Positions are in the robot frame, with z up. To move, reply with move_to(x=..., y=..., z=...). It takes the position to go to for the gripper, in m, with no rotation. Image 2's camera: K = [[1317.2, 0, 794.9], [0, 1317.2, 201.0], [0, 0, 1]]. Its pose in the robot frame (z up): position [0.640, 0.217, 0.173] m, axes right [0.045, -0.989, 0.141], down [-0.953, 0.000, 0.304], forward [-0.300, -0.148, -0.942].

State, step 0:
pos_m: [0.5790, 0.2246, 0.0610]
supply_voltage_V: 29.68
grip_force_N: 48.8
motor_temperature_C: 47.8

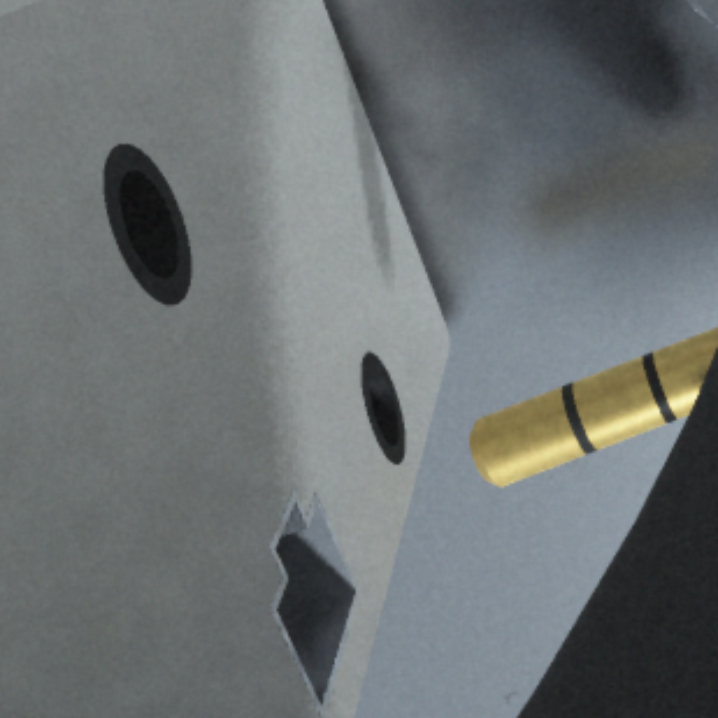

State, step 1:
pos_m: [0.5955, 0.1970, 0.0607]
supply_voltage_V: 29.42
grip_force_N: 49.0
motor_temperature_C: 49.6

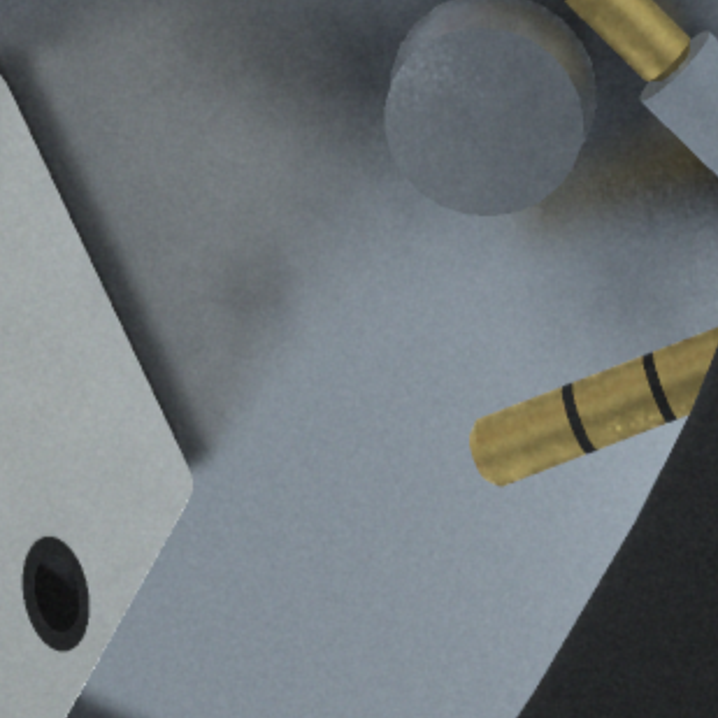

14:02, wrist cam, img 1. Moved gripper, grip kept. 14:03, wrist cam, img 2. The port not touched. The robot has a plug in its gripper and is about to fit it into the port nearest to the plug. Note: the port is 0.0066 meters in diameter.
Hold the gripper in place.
move_to(x=0.5955, y=0.1970, z=0.0607)
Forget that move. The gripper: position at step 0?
[0.5790, 0.2246, 0.0610]
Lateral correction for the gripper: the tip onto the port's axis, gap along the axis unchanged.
move_to(x=0.5955, y=0.1970, z=0.0627)
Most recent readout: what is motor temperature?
49.6 C
